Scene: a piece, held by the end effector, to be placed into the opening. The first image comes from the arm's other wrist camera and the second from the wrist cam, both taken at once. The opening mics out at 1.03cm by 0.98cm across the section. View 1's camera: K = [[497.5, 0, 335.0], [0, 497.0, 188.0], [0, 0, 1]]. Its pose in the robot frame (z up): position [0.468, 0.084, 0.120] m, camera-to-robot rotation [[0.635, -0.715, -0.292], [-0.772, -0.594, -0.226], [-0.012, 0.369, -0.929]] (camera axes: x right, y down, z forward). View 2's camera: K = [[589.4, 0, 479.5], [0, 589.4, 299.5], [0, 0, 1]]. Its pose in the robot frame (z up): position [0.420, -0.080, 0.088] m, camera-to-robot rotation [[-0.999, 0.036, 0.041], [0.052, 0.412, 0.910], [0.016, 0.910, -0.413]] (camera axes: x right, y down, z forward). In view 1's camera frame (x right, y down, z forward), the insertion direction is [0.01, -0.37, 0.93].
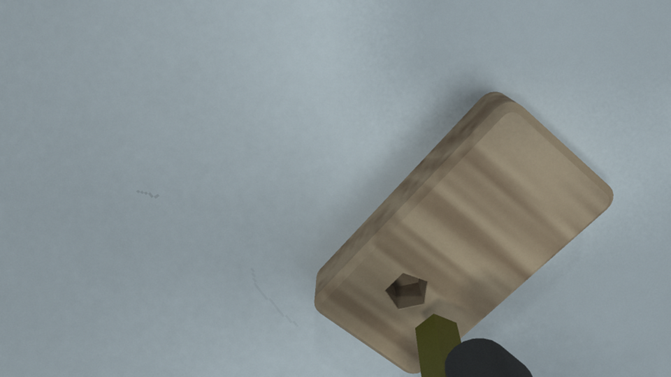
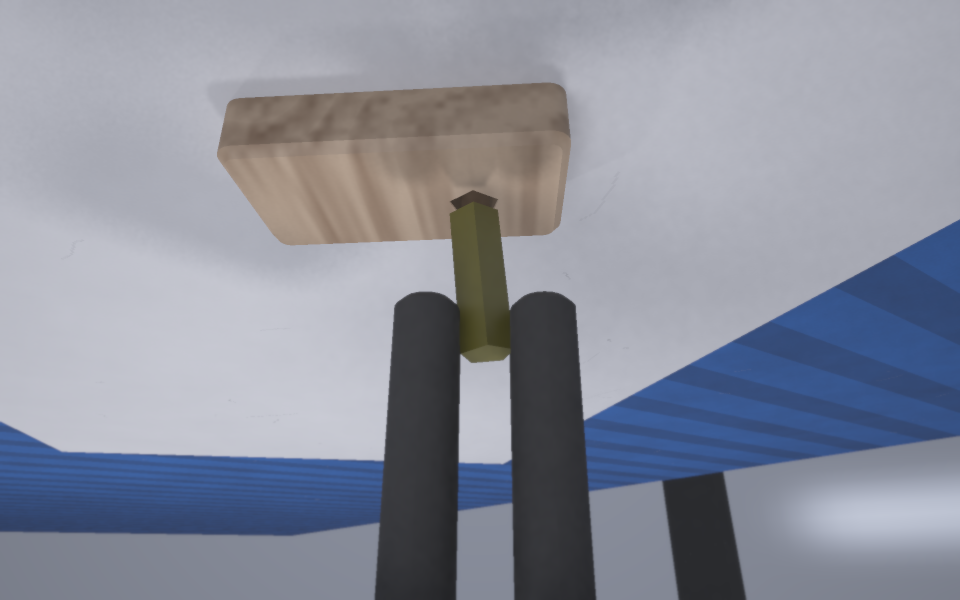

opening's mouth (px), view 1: [407, 292]
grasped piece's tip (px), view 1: [436, 330]
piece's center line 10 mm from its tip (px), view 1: [442, 362]
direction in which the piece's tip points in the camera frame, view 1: [0.06, -0.42, 0.91]
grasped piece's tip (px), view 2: [473, 215]
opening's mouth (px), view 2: [474, 205]
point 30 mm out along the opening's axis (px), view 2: [476, 334]
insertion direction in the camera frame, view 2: [-0.02, -0.91, 0.41]
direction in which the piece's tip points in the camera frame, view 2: [-0.09, -0.91, 0.41]
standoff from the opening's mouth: 7.9 mm
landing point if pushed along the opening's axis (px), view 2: [473, 183]
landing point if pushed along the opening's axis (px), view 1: [430, 310]
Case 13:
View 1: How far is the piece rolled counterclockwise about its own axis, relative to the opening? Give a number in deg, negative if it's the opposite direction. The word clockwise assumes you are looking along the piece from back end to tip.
-3
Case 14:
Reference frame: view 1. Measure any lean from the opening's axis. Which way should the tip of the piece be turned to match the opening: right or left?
Left
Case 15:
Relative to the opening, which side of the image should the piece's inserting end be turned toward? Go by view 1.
Left
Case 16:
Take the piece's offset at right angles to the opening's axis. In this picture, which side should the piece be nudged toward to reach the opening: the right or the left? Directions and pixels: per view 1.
It should be nudged toward the left.
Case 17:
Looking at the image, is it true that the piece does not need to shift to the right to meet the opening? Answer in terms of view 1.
Yes
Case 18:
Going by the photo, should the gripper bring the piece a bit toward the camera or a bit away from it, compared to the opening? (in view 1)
A bit toward the camera, 6.7 mm.
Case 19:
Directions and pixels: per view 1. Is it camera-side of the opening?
No.
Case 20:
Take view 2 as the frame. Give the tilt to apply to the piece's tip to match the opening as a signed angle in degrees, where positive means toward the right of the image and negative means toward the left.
+4°
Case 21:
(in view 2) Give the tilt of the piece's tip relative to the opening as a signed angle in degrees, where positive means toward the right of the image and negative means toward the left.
-4°
